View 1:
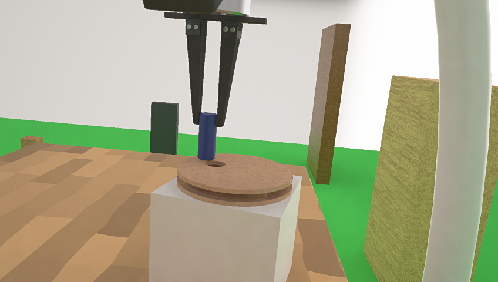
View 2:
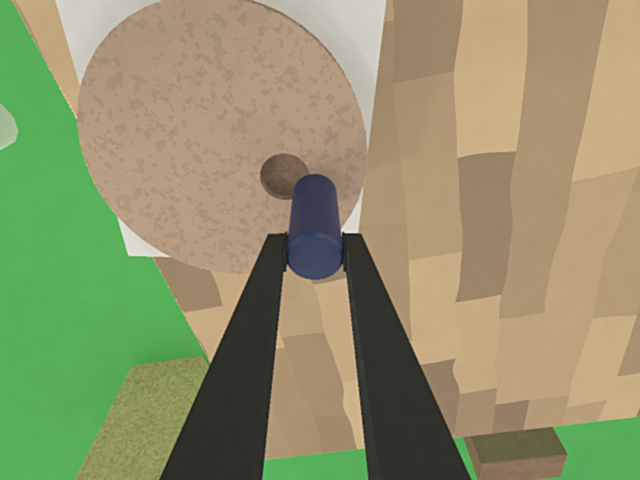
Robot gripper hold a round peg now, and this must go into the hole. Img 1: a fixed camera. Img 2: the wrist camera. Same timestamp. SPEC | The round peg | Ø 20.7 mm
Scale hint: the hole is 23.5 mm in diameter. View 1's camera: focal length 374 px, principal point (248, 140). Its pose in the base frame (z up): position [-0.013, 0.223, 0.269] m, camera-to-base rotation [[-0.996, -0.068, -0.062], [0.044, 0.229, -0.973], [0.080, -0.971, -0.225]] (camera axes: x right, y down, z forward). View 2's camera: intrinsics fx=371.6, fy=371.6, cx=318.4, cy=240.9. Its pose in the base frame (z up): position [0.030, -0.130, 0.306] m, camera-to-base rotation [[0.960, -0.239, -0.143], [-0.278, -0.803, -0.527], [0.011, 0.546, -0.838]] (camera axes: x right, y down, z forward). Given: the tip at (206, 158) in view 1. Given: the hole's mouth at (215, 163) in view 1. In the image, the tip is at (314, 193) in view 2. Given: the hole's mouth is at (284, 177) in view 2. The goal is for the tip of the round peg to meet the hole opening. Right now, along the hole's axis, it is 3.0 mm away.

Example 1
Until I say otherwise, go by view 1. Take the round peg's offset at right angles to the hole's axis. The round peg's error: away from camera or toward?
Away from the camera.

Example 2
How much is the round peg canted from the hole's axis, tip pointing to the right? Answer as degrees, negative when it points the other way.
0

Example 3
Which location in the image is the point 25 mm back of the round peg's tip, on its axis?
(207, 137)

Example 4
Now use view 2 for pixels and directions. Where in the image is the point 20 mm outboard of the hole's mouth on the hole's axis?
(281, 196)

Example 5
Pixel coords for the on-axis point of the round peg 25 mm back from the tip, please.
(314, 219)

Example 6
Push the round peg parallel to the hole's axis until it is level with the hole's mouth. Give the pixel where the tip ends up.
(314, 190)

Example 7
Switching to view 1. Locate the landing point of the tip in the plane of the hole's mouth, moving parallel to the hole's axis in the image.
(206, 160)
